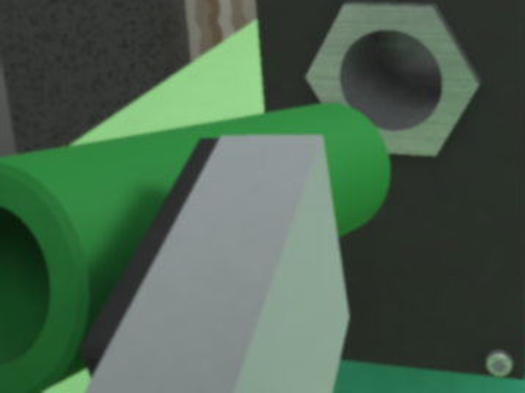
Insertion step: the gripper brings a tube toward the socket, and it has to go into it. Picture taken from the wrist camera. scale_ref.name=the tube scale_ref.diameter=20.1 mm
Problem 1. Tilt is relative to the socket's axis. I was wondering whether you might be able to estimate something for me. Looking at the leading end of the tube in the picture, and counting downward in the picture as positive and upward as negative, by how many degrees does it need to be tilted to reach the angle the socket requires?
-14°
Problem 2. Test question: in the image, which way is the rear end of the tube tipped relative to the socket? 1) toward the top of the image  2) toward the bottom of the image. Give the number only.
1
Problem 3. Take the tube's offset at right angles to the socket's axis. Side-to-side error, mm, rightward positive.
1.8 mm
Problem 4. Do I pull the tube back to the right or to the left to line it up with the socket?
left
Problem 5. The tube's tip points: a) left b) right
b
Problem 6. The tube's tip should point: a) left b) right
a
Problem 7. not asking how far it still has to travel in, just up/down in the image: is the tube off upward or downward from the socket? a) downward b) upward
a
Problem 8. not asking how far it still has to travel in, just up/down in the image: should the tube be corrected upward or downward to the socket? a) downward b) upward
b
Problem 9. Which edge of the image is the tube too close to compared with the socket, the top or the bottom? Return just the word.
bottom
